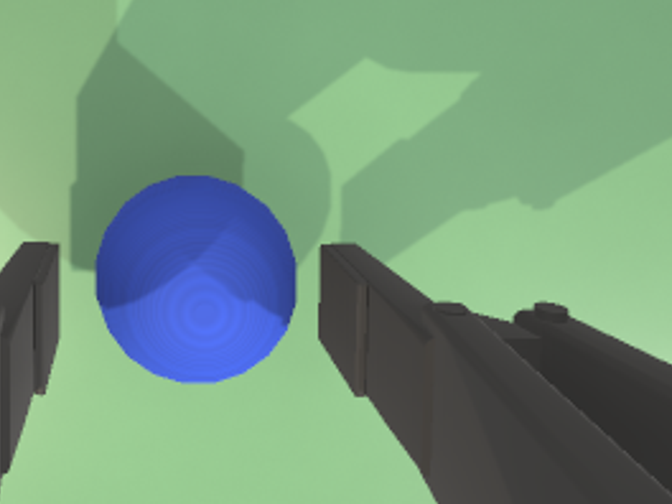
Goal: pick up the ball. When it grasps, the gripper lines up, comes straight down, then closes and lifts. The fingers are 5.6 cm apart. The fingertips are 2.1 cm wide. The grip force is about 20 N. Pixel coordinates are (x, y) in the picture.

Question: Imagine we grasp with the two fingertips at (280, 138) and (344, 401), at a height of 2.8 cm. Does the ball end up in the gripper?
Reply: No.
